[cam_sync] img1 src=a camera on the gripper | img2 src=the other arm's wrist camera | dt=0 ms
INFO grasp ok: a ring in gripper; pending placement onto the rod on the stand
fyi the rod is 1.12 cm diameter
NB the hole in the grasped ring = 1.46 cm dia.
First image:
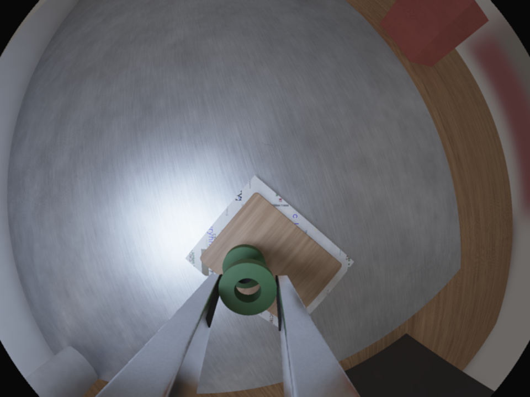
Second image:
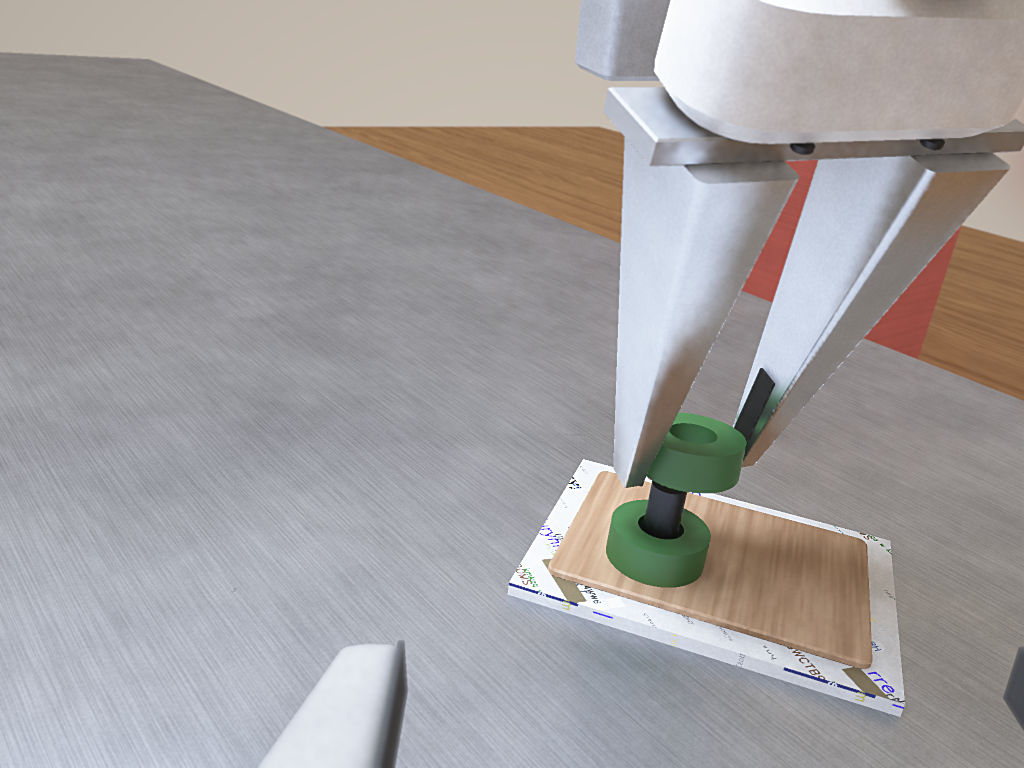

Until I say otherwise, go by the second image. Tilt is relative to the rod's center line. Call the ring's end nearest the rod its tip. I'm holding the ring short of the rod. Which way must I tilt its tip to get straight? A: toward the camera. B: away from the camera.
B
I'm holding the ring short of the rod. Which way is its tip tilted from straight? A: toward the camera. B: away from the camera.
A
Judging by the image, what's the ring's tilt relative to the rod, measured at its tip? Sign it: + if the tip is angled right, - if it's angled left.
2°
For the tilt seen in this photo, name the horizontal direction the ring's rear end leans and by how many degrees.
Left, 2°
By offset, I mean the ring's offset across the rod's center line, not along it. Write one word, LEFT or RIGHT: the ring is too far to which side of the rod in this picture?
RIGHT
